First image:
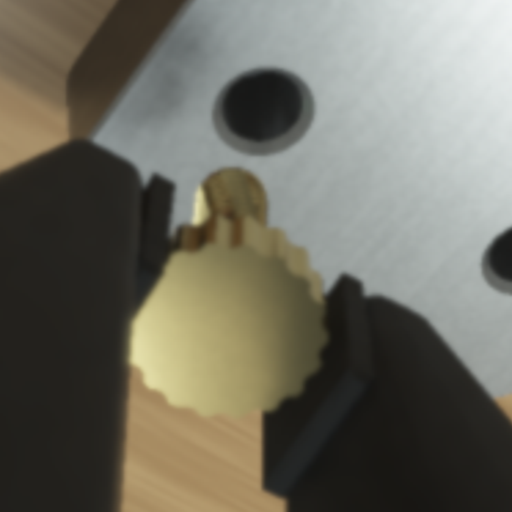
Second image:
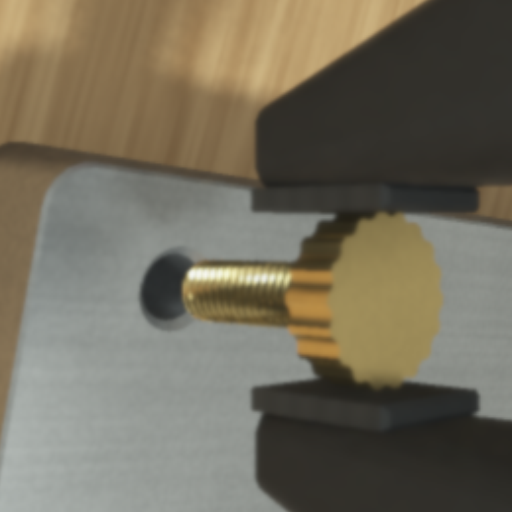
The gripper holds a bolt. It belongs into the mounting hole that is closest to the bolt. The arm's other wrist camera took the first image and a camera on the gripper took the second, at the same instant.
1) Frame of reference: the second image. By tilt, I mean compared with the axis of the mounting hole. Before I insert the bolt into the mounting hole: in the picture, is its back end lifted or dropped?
Lifted
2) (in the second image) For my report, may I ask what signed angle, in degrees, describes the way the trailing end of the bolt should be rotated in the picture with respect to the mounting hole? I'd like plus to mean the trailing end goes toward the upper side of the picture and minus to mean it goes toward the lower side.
-12°
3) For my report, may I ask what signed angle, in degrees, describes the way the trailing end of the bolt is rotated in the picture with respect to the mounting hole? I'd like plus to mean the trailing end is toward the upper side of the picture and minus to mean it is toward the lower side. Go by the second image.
+12°
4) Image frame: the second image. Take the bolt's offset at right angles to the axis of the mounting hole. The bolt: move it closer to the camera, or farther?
Farther
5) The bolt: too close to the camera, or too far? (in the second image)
Too close
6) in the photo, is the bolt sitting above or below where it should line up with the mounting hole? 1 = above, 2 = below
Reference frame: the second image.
1
